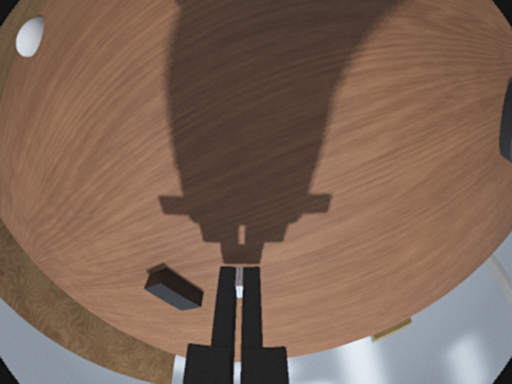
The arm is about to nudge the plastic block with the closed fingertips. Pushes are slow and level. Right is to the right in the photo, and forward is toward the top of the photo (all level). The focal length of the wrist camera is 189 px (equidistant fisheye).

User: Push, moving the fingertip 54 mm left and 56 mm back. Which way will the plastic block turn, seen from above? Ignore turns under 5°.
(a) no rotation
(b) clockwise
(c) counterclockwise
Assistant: b
